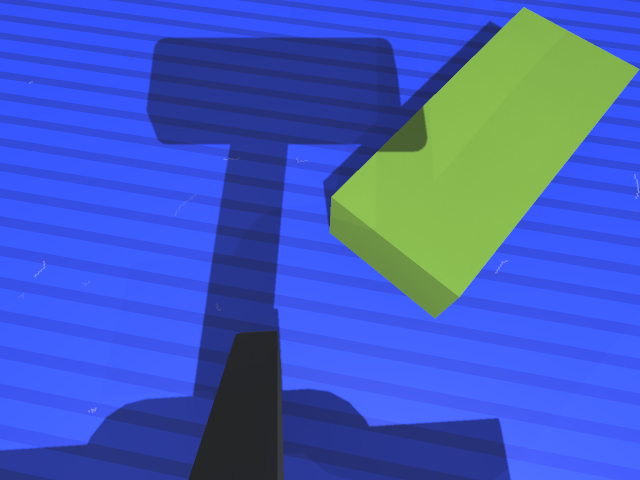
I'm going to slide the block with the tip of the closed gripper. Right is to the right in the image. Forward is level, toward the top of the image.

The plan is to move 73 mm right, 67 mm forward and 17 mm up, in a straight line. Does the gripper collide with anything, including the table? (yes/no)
yes

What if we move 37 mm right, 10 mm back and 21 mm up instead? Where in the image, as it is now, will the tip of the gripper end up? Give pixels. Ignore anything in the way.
[420, 376]

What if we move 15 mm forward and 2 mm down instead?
[263, 290]
